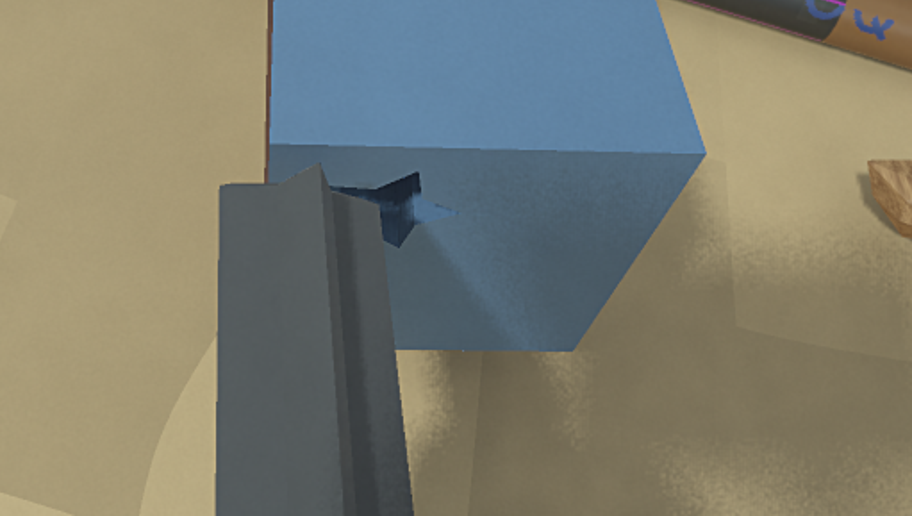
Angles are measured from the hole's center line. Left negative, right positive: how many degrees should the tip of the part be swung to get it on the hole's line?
3°

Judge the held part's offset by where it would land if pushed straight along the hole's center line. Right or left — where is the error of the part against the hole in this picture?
Left

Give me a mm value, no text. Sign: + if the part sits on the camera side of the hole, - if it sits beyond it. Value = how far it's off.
14.5

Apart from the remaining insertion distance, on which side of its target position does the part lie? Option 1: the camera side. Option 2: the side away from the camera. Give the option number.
1

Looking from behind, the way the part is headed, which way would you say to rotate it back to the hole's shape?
Clockwise.

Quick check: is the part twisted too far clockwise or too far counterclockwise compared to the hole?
counterclockwise

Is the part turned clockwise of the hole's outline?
No.
